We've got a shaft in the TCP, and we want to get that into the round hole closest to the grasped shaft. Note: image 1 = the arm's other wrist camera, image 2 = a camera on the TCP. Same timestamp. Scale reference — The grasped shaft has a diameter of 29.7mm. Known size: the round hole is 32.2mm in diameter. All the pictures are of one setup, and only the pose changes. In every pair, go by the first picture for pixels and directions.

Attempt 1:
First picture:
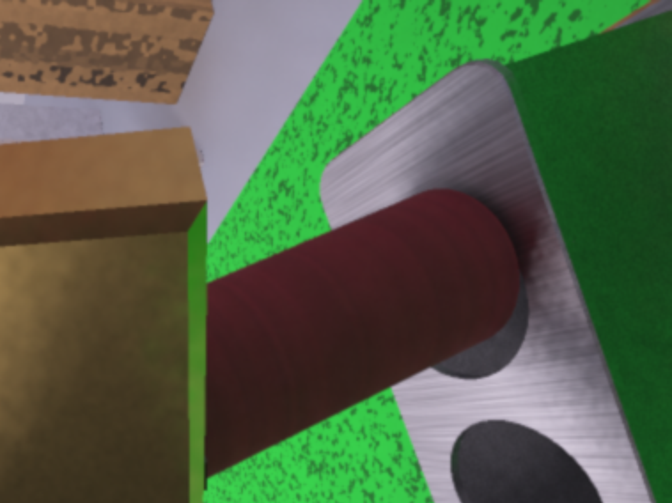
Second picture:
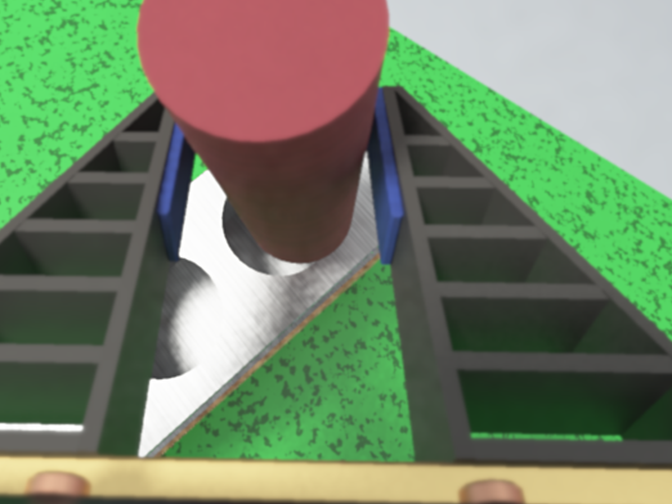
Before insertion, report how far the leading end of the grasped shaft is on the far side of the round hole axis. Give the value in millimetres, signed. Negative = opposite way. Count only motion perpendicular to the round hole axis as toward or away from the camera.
-3
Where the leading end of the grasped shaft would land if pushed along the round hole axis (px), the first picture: [448, 268]
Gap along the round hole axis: 1 mm

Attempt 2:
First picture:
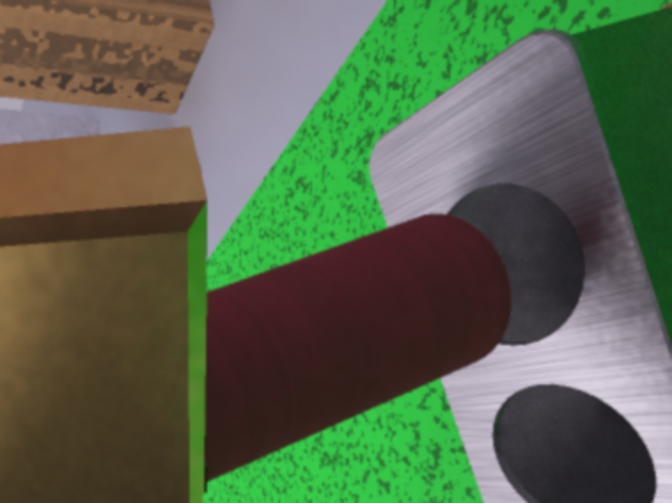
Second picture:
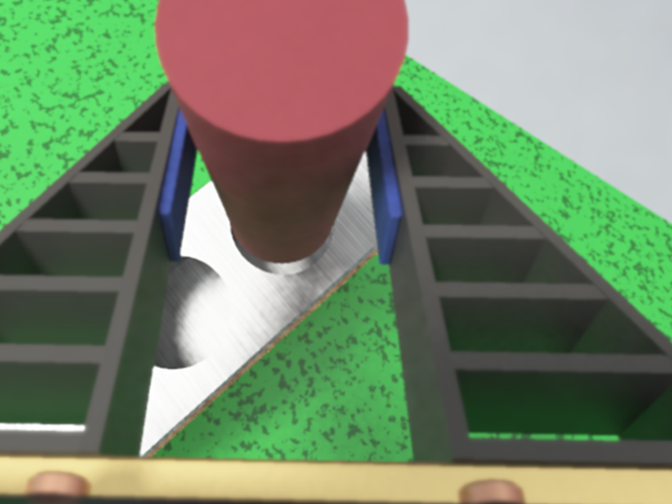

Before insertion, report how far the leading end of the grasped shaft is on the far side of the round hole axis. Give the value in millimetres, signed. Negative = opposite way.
0
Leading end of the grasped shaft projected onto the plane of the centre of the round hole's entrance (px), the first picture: [500, 268]
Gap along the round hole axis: 16 mm

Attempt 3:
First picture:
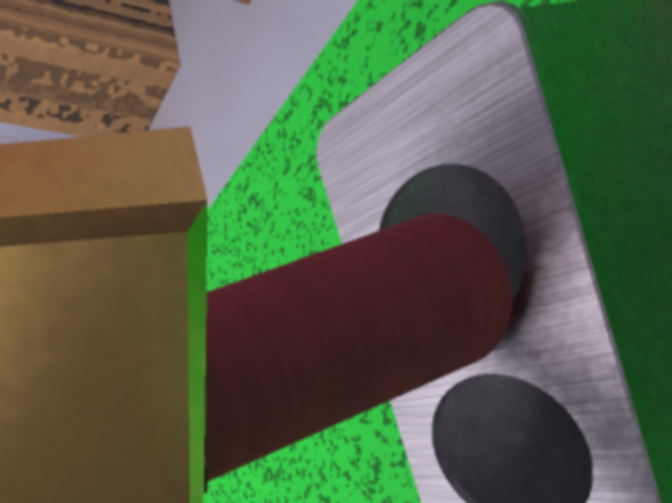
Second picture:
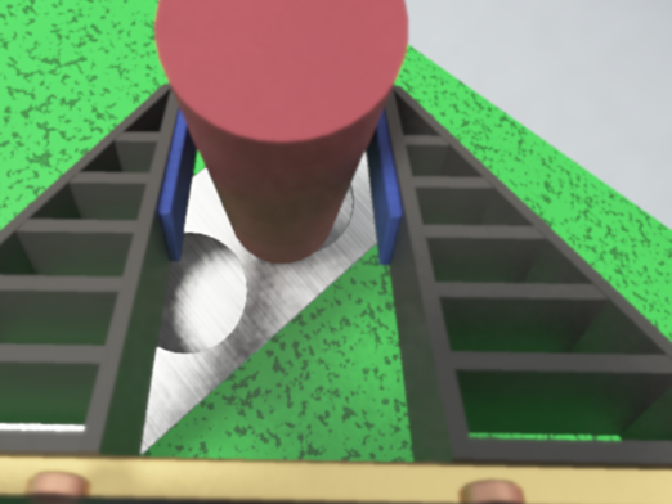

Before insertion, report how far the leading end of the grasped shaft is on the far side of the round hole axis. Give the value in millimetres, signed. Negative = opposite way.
0
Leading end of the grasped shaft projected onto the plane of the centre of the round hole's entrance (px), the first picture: [452, 288]
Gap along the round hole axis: 4 mm

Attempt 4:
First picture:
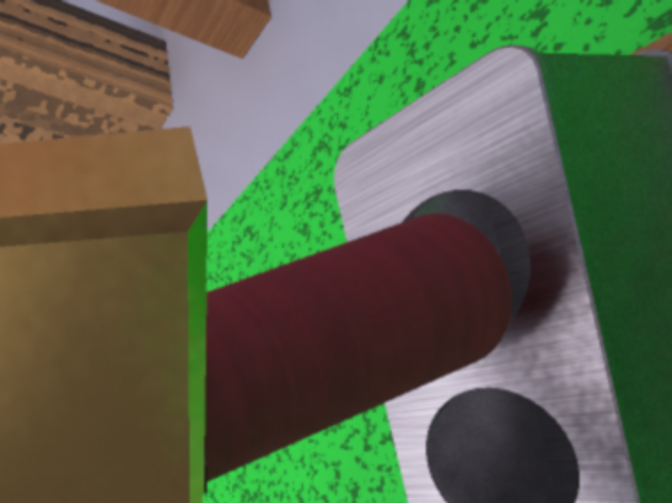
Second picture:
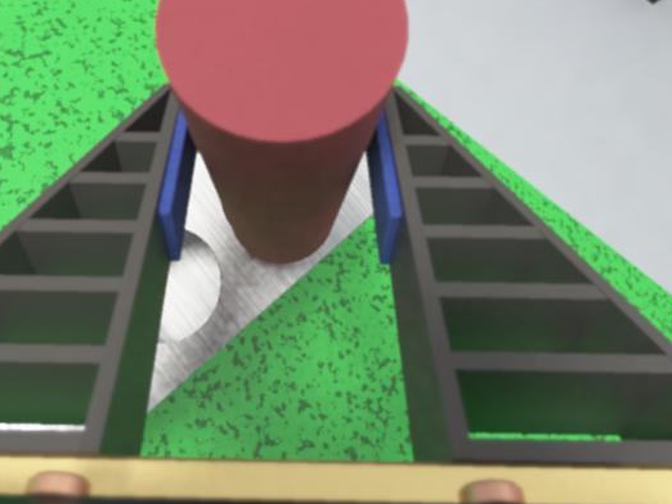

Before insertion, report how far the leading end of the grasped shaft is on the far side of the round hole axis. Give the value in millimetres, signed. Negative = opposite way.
-6
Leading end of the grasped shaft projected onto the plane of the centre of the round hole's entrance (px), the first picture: [479, 284]
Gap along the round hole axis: 12 mm

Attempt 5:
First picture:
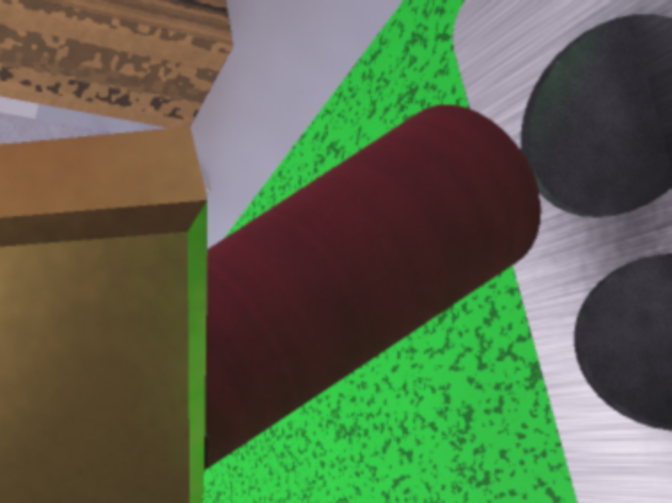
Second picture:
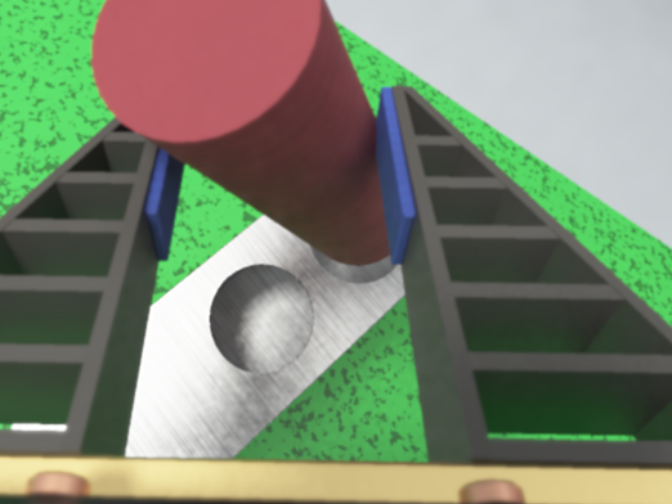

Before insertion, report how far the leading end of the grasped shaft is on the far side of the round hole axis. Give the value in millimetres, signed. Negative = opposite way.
2
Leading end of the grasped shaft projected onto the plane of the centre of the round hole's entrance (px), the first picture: [594, 160]
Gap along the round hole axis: 32 mm
